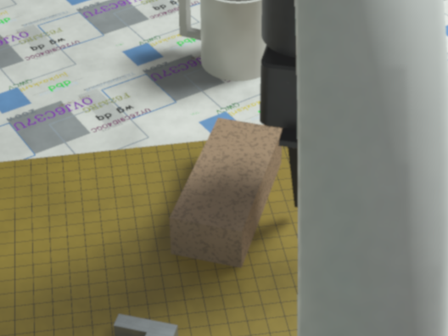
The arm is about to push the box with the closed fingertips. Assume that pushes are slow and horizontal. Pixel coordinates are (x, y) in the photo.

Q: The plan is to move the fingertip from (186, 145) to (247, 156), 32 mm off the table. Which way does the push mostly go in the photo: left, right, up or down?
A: right

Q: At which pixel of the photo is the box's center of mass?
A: (229, 188)

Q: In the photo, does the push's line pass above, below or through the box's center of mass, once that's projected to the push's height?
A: Above it

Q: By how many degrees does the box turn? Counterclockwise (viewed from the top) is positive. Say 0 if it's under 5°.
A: -26
